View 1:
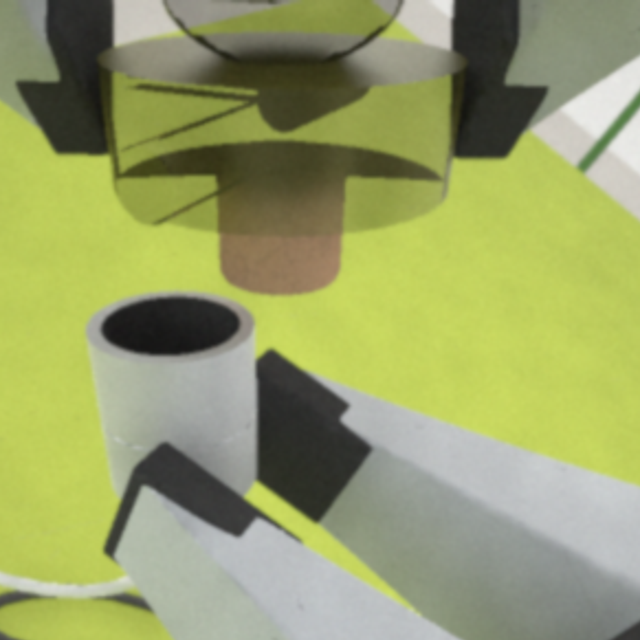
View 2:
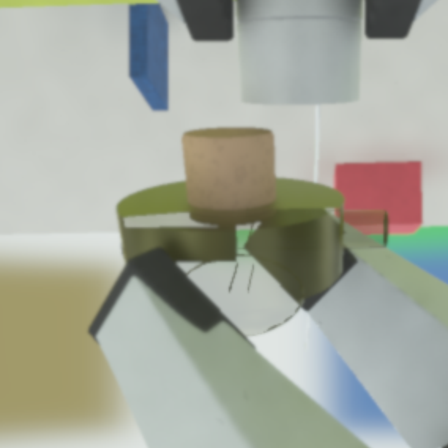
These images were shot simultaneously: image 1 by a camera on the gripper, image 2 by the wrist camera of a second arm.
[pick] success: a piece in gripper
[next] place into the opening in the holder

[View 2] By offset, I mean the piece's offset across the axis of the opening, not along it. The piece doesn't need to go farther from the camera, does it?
Yes, it does.

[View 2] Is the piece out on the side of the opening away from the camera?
No

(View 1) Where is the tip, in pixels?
(279, 272)

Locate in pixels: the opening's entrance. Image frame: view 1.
(171, 324)

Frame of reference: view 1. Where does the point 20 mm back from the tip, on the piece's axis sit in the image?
(281, 112)

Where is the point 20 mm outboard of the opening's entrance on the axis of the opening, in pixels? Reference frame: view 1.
(156, 166)

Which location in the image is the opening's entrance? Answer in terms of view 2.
(299, 100)

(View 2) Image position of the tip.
(228, 131)

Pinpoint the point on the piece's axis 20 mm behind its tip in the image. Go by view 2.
(234, 237)

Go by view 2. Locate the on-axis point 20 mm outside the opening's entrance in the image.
(300, 202)

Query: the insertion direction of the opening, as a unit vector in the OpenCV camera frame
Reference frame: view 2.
[-0.01, -0.90, -0.44]

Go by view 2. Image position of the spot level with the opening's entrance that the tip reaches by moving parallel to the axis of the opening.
(226, 105)

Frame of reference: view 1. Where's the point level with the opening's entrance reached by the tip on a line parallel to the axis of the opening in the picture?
(279, 303)

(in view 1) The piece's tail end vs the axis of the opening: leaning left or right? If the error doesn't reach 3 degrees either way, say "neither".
neither
